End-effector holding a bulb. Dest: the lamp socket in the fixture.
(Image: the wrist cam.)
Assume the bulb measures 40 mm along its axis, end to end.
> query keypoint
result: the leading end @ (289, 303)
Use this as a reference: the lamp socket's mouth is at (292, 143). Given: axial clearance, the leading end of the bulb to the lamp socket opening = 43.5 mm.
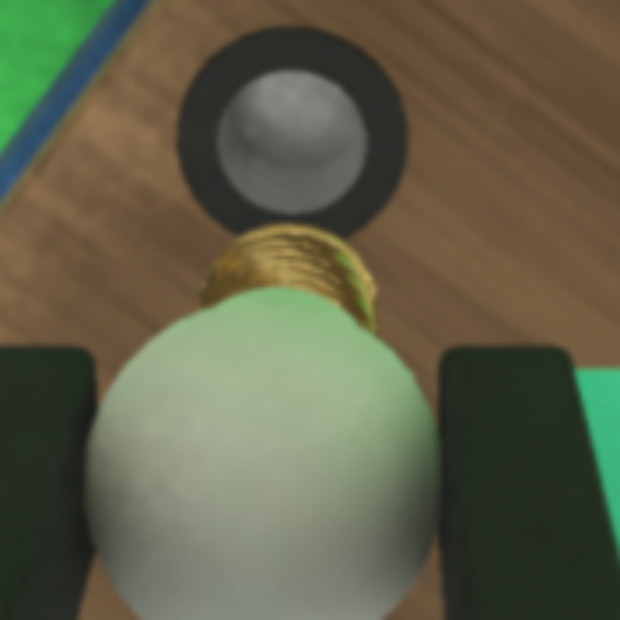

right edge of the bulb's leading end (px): (375, 313)
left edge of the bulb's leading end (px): (204, 293)
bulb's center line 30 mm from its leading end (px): (263, 490)
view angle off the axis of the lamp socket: 18°
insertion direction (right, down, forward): [0.00, -0.32, 0.95]
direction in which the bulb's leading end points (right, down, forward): [0.01, -0.32, 0.95]
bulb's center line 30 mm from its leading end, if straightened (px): (270, 492)
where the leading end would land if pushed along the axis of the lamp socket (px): (306, 138)
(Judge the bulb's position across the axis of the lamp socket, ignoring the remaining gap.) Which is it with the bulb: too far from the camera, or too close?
Too close to the camera, 0.7 mm.
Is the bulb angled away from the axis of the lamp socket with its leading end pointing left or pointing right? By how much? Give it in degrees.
right, 1°
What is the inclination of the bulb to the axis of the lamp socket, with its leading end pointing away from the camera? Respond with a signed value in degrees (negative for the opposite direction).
0
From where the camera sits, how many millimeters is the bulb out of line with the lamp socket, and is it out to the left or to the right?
1.4 mm, to the right
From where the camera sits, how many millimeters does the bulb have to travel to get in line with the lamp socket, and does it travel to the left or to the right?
1.4 mm, to the left
